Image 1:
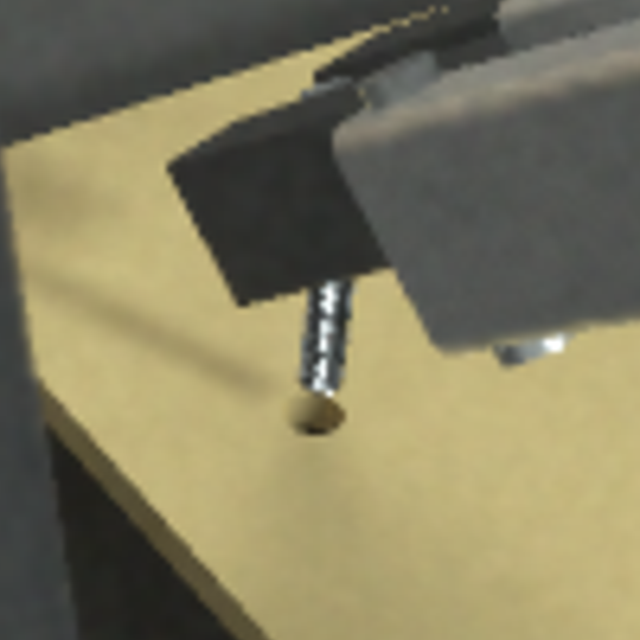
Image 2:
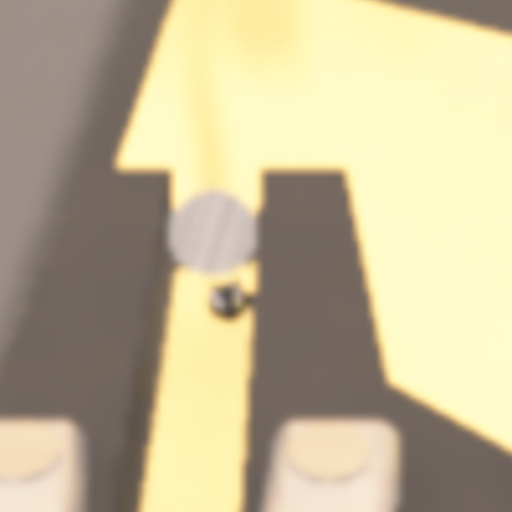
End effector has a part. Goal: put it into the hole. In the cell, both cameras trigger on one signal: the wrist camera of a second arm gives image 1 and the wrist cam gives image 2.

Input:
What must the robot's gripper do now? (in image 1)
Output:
It's lined up and straight, so slide it straight in.
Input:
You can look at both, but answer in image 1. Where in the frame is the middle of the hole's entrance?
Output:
(312, 413)
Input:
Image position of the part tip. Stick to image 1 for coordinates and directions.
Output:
(320, 381)
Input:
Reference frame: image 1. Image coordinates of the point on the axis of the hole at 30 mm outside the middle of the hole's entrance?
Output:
(352, 47)
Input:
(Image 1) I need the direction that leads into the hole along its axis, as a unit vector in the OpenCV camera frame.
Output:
[0.02, 0.83, 0.56]
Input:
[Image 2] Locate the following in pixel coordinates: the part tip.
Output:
(227, 295)
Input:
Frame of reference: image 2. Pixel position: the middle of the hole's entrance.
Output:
(228, 300)
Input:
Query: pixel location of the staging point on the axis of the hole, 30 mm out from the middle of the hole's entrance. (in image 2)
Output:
(206, 209)
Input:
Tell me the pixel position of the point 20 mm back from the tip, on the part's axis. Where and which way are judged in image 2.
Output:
(214, 239)
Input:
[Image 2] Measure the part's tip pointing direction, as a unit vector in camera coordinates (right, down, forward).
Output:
[0.00, 0.28, 0.96]
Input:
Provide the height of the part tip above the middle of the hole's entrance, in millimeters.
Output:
2.9 mm
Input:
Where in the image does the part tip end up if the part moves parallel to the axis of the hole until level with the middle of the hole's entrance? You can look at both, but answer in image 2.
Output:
(229, 302)
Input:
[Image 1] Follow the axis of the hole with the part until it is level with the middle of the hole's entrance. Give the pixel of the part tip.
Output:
(316, 415)
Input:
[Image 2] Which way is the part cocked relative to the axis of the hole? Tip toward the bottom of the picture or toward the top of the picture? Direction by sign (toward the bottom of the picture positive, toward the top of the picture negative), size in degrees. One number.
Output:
0
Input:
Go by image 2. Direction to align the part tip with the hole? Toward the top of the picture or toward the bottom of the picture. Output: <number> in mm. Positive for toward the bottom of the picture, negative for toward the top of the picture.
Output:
-0.3
